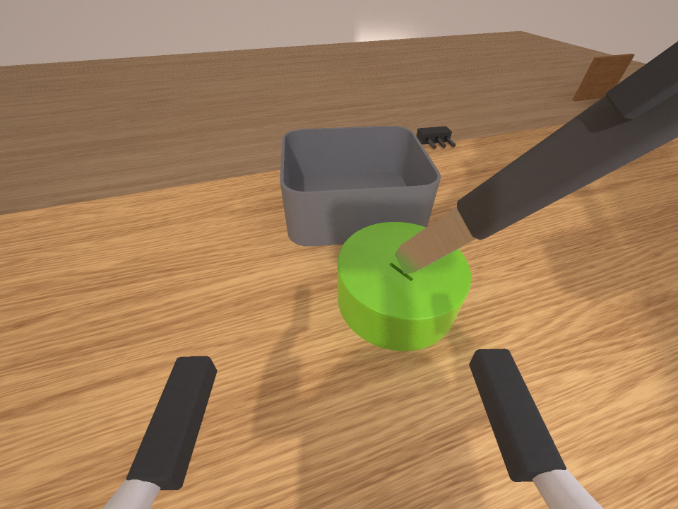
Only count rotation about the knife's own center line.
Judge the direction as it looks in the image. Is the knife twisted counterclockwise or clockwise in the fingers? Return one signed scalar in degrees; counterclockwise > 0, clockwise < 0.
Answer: 0.0
